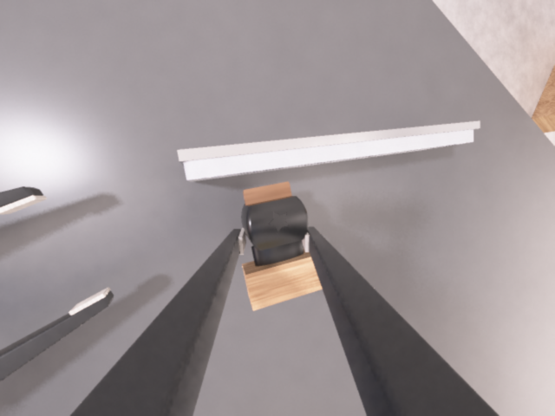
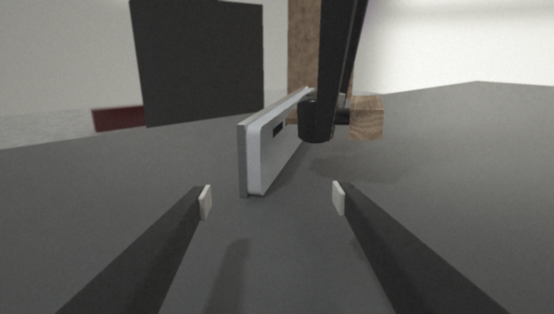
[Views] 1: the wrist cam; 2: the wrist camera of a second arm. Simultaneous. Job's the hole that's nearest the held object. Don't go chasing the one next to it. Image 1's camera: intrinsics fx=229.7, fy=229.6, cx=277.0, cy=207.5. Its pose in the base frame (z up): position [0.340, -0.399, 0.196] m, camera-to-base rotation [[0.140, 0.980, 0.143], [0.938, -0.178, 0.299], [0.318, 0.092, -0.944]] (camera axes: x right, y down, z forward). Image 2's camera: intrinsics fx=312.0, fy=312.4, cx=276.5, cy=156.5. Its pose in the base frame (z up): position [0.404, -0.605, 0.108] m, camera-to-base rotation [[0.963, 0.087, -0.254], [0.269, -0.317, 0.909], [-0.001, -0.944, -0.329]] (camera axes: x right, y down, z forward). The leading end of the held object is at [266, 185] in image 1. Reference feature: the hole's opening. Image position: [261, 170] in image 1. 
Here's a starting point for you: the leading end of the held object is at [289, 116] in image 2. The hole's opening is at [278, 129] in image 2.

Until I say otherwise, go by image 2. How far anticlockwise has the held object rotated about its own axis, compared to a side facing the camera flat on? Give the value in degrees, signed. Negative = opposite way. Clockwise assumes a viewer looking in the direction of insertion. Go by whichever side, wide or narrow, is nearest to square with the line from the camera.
15
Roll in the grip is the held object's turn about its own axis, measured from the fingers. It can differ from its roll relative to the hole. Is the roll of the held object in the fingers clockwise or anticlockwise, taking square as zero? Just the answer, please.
clockwise
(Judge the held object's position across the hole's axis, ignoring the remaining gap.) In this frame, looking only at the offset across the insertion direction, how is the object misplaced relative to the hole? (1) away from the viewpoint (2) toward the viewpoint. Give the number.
2
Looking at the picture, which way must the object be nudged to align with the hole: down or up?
Down
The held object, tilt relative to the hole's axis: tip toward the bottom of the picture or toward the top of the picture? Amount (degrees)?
down, 3 degrees
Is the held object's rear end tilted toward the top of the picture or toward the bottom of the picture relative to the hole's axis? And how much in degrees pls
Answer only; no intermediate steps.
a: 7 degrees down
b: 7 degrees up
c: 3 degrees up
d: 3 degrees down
c
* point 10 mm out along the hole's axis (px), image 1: [263, 185]
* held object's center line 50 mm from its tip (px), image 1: [280, 260]
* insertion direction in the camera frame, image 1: [-0.14, -0.98, -0.14]
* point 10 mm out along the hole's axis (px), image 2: [289, 129]
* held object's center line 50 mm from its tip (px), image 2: [352, 116]
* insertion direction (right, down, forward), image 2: [-0.96, -0.09, 0.25]
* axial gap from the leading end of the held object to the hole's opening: 9.9 mm
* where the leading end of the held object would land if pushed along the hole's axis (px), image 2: [277, 115]
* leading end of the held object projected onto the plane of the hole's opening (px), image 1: [263, 169]
